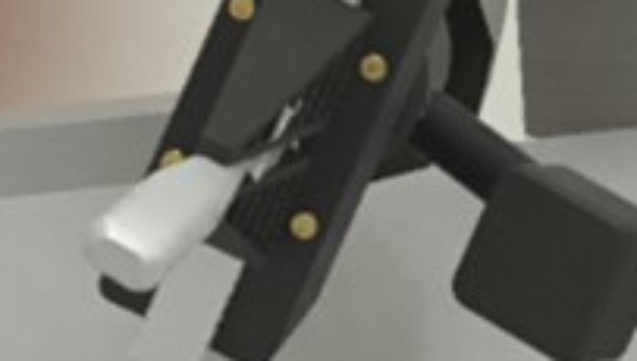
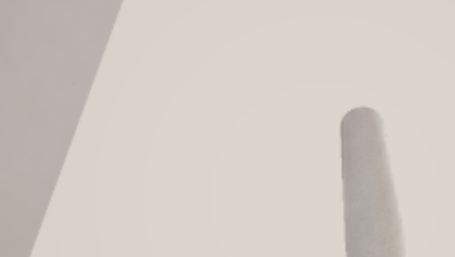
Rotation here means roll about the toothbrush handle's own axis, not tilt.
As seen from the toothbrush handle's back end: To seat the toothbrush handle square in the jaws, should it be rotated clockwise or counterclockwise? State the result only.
clockwise
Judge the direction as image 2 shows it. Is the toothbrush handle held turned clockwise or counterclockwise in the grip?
counterclockwise
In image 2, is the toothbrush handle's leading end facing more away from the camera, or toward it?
away
